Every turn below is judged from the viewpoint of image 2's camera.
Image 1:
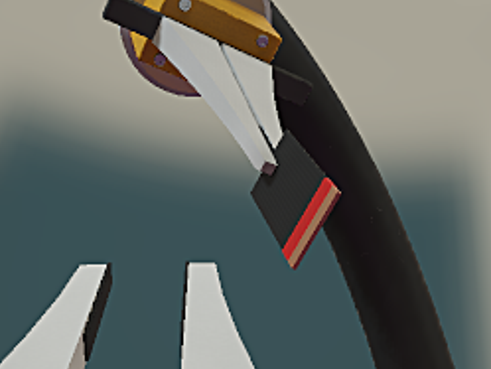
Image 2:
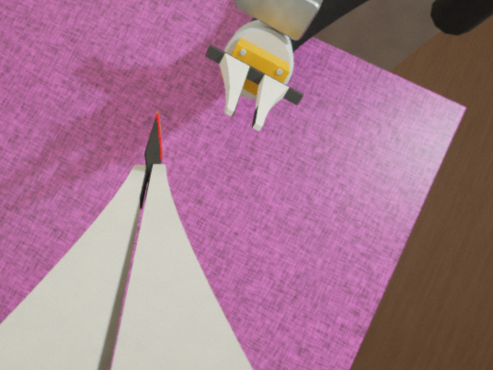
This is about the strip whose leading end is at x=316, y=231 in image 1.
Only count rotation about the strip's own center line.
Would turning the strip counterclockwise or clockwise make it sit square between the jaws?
clockwise
